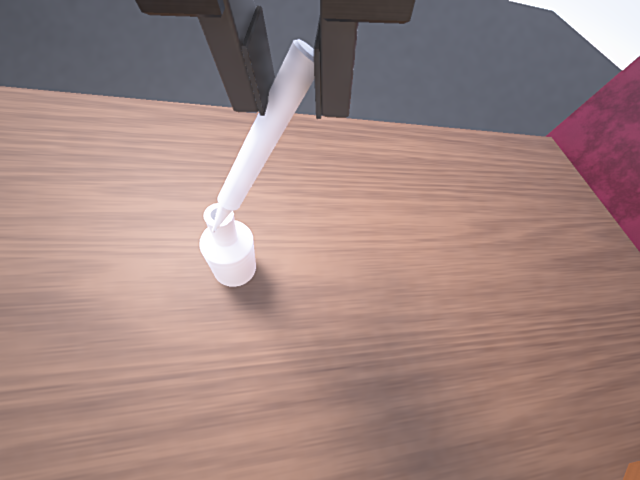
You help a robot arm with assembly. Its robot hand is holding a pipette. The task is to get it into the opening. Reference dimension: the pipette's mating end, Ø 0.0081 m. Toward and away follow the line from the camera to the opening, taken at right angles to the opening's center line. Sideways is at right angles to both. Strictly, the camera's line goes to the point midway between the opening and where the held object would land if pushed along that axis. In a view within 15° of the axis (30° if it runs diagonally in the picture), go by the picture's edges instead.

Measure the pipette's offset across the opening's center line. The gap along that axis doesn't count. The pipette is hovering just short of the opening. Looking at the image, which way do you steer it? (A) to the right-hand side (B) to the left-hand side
A
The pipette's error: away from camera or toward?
Toward the camera.
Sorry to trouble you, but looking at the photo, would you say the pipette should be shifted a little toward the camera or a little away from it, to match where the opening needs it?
away
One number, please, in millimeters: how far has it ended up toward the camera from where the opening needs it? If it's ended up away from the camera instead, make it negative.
+11 mm
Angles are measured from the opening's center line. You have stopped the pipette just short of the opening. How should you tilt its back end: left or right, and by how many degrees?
Left, 27°
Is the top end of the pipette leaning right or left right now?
Right
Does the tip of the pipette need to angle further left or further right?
Further right
